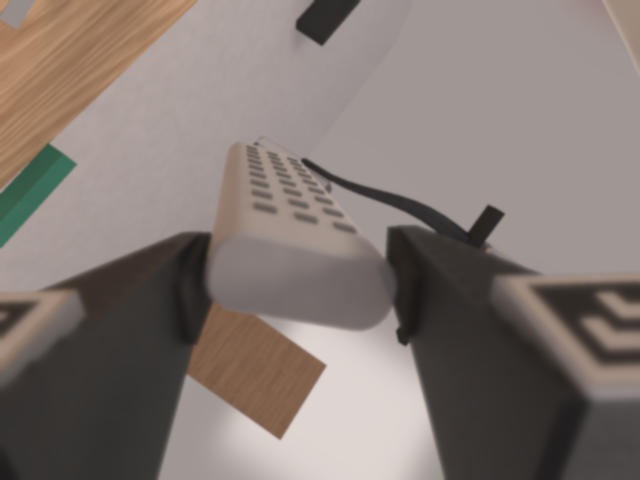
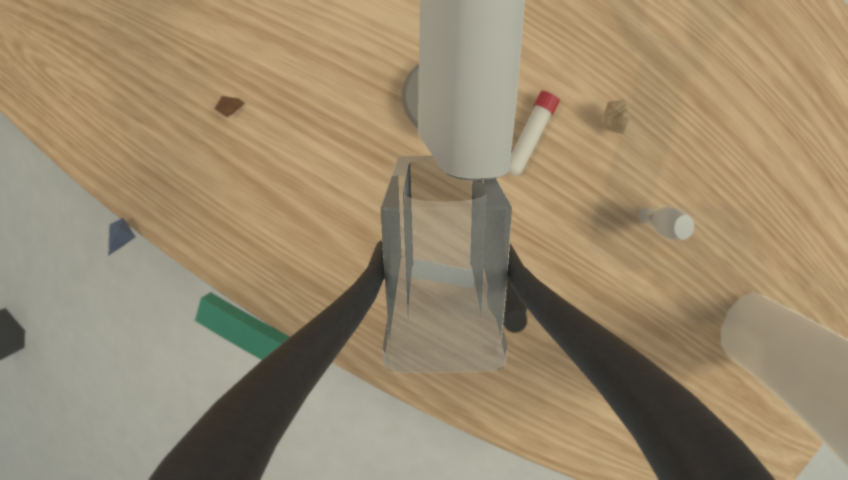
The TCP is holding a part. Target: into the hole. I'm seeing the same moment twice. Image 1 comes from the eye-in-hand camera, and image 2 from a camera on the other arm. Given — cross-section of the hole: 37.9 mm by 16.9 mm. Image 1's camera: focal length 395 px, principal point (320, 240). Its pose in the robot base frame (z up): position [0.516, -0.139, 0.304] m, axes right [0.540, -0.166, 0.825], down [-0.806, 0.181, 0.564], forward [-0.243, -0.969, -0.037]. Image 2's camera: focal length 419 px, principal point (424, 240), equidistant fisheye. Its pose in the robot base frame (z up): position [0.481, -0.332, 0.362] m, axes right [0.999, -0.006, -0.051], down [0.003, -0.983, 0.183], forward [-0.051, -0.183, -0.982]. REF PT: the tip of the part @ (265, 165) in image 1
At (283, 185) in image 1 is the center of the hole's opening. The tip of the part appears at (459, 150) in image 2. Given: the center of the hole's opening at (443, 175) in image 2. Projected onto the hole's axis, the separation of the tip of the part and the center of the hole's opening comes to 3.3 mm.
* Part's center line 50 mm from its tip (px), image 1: (273, 188)
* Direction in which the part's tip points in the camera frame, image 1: [-0.19, -0.35, 0.92]
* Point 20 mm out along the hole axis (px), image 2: (442, 87)
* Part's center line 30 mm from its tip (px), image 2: (465, 32)
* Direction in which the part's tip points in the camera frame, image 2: [-0.02, 0.84, 0.55]
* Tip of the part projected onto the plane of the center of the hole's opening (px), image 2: (459, 163)
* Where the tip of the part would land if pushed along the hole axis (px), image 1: (265, 164)

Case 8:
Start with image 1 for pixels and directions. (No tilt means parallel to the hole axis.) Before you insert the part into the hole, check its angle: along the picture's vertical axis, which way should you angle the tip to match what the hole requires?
Down

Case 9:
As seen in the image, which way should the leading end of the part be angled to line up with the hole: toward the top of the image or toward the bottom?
bottom

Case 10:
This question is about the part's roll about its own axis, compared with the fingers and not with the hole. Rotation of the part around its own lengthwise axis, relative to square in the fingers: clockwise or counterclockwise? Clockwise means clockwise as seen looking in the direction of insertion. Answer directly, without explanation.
Clockwise

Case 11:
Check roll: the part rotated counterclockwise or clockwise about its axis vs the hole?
Counterclockwise

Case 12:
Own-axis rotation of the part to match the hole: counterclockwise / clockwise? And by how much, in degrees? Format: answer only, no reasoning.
Clockwise, 13.5 deg

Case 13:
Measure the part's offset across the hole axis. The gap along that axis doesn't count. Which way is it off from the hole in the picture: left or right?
Left

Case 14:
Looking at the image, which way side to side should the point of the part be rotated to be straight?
Right

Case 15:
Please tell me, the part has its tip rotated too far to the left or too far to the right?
Too far to the left.

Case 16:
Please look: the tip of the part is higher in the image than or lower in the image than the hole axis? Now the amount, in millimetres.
Higher, 10 mm

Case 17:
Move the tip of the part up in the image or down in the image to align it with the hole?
Down

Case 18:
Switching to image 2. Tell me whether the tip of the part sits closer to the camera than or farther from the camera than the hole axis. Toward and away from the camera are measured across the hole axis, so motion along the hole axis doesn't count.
Farther

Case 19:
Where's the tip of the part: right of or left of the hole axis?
Right

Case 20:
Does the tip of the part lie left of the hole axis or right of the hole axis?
Right
